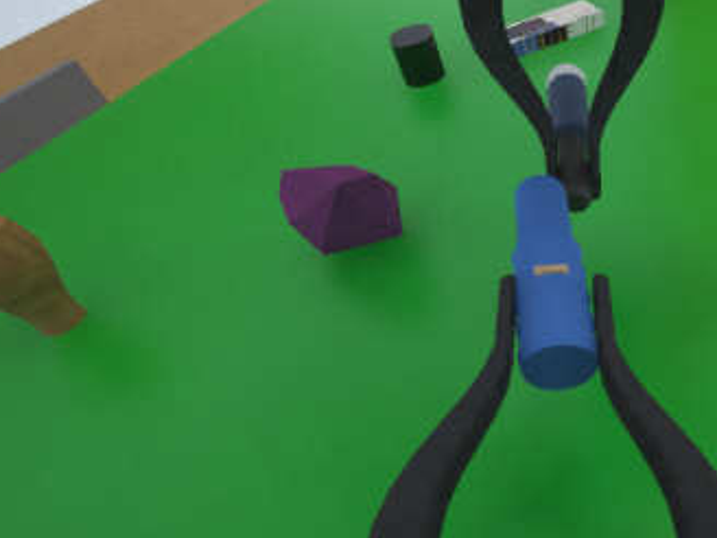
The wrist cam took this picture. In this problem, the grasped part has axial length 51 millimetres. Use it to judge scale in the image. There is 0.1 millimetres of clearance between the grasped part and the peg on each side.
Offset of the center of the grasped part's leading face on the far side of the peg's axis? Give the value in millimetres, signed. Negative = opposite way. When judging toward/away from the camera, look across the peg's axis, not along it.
-6
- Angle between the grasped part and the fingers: 4.9 deg
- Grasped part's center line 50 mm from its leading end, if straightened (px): [540, 358]
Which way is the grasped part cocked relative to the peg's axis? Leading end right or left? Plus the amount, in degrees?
Left, 3.7 deg
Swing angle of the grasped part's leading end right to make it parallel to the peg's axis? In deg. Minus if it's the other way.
3.7
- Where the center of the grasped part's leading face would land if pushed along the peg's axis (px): [540, 185]
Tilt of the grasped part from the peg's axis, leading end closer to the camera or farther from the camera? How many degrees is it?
Closer, 2.2 deg
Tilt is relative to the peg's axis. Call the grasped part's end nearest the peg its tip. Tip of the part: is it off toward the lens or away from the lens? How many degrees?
Toward the lens, 2.2°
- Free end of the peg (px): [576, 203]
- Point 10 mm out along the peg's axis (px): [577, 227]
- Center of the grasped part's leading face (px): [540, 195]
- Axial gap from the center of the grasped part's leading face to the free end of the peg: 4 mm
